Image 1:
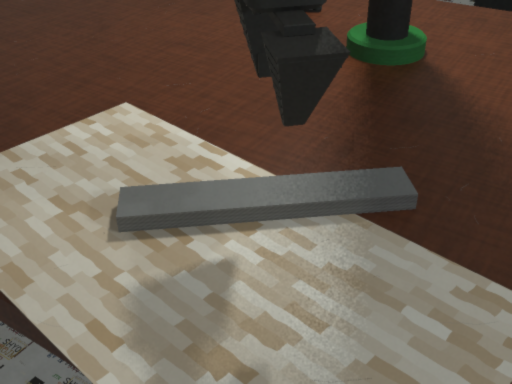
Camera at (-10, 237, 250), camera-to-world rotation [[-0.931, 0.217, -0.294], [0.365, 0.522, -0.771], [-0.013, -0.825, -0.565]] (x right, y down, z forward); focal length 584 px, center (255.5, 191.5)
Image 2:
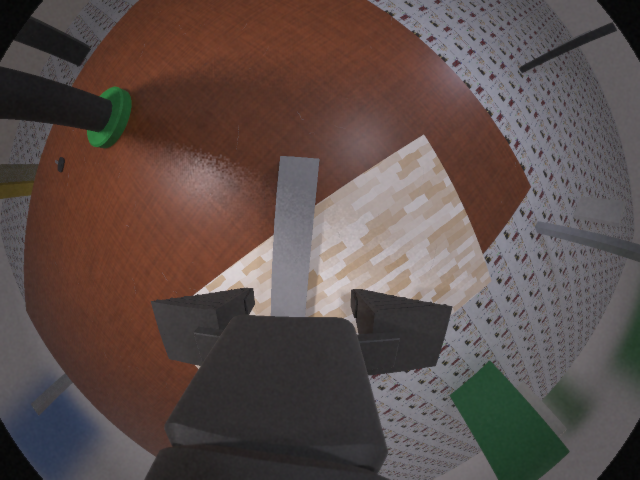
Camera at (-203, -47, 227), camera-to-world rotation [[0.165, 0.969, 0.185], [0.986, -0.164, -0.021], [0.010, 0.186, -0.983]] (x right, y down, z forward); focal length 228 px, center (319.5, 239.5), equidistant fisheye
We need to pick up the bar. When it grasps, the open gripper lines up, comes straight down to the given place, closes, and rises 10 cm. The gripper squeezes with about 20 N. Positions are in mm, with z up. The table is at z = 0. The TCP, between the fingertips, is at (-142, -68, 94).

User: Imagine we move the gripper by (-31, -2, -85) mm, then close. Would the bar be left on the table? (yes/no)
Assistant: no

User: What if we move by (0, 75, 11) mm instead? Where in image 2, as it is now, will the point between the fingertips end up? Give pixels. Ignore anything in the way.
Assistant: (420, 283)

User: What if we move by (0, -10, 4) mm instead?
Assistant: (285, 302)

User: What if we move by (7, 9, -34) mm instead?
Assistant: (317, 285)

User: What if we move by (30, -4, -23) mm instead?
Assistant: (306, 318)
